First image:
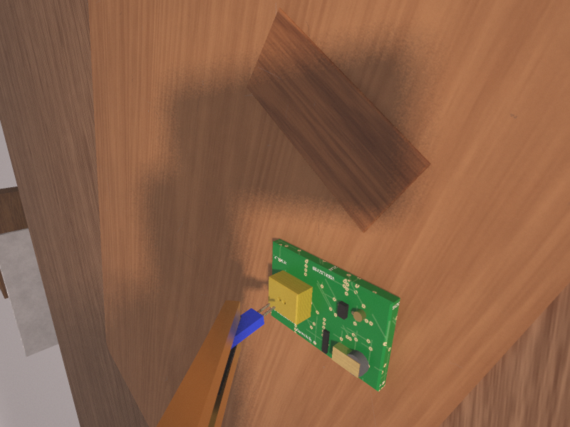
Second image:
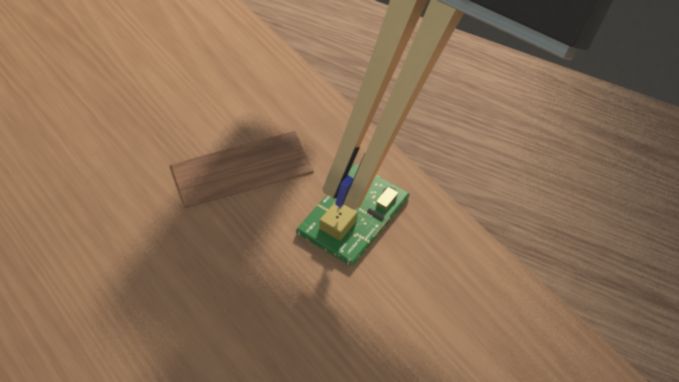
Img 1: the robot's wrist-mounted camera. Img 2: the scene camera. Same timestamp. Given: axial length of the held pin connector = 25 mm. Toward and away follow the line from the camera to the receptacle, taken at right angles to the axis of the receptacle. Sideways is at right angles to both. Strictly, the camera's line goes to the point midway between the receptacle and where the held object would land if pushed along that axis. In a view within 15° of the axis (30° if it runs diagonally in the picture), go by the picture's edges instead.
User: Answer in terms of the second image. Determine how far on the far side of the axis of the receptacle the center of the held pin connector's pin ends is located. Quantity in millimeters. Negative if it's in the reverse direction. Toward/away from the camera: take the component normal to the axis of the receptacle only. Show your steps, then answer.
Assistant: The second image: tip at [339, 210], receptacle at [338, 215]
The first image: tip at [272, 305], receptacle at [281, 300]
Let g be the gap along the axis, d the offset away from the second image's camera, and s the offset to the right in the second image
s ≈ 0.0 mm
In the second image it looks 2.6 mm out along the axis: 0.58 g + 0.82 d = 2.6
In the first image it looks 3.7 mm out along the axis: 0.82 g - 0.56 d + 0.12 s = 3.7
Solving: g = 4.5 mm, d = 0.0 mm
Answer: 0.0
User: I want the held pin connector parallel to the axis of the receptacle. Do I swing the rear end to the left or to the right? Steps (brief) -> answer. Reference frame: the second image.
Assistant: Tip at [339, 210]
20 mm back along its center line: [346, 186]
If it were straight, that would be at [340, 185]
The difference has a component of 5.7 px to the right
At about 2.13 px/mm, that's 5.7 / 2.13 = 2.7 mm
Its rear end leans asin(2.7 / 20) = 8° that way, so its tip points to the left
Answer: left
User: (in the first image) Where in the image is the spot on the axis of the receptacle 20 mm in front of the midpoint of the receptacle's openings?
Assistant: [236, 324]
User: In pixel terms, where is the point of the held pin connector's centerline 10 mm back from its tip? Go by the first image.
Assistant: [250, 321]
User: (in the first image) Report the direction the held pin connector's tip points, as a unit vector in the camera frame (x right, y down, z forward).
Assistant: [0.69, -0.36, 0.63]
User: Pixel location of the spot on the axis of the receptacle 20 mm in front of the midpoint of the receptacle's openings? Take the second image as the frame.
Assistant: [340, 191]
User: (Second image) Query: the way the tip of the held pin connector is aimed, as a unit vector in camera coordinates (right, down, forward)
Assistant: [-0.17, 0.57, 0.81]
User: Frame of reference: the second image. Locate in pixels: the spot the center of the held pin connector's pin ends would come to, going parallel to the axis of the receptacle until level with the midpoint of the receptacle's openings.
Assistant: [338, 215]
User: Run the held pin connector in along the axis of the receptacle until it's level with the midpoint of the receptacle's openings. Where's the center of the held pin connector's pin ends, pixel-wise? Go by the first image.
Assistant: [281, 300]
